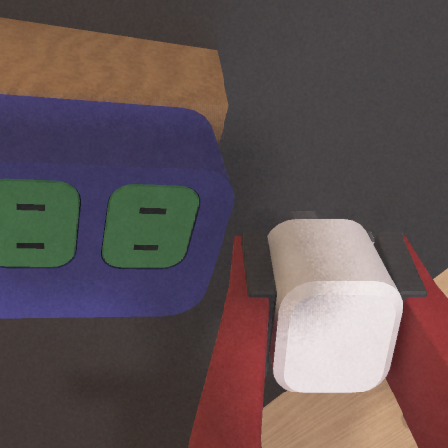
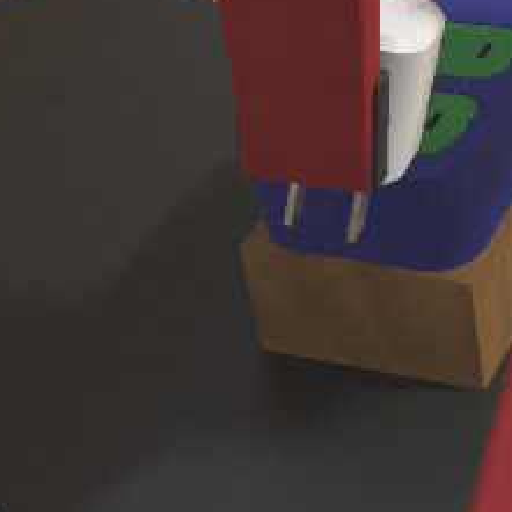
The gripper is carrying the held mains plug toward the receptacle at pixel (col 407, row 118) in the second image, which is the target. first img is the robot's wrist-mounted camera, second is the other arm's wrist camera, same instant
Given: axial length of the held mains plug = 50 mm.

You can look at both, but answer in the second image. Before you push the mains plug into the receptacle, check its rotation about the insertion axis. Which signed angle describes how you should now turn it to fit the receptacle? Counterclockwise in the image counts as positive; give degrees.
-10°

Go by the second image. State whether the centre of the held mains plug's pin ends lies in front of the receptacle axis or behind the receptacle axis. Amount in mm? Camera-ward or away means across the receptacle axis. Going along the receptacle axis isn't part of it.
In front, 34.6 mm

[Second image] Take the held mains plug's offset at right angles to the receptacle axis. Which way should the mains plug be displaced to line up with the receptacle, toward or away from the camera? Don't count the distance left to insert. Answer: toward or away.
away
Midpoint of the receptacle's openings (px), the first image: (149, 229)
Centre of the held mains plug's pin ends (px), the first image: (300, 234)
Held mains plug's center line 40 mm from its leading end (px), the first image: (328, 319)
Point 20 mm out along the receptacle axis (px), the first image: (160, 287)
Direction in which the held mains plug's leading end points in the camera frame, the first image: [0.00, -0.54, 0.84]
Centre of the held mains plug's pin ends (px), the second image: (324, 226)
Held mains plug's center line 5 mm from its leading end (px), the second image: (327, 205)
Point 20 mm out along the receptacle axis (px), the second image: (392, 43)
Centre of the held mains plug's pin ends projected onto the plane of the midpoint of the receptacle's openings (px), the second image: (326, 236)
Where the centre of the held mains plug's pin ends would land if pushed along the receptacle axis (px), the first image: (297, 227)

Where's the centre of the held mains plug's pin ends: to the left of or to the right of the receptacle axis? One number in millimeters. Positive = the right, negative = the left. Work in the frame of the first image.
37.5

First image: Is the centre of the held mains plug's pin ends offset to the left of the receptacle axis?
No
